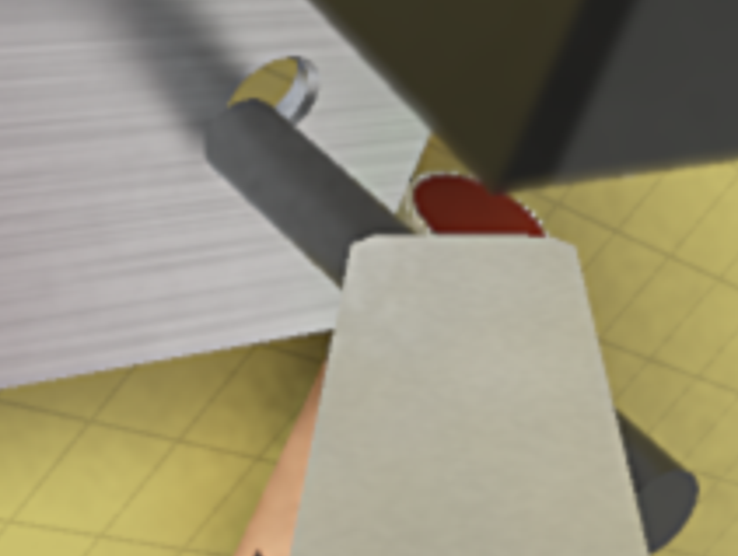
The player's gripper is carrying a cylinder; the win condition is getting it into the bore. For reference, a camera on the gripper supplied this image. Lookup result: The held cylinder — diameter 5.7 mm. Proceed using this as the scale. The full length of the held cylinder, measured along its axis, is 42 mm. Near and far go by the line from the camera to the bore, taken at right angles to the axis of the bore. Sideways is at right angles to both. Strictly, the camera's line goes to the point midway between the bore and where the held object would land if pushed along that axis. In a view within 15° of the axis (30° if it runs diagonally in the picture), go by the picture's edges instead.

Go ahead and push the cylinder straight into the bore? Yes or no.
No. Swing the cylinder's rear end 4.9° left and 7.8° away from the camera, pivoting on its tip. Move the cylinder 3.0 mm right. Then slide it straight in.
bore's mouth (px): (273, 101)
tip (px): (241, 137)
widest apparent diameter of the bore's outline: 94 px
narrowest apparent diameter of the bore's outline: 58 px
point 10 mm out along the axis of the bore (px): (356, 195)
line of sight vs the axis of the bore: 51.5°
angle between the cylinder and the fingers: 35.4°
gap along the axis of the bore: 0.6 mm
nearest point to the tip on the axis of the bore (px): (278, 107)
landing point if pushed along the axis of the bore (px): (237, 131)
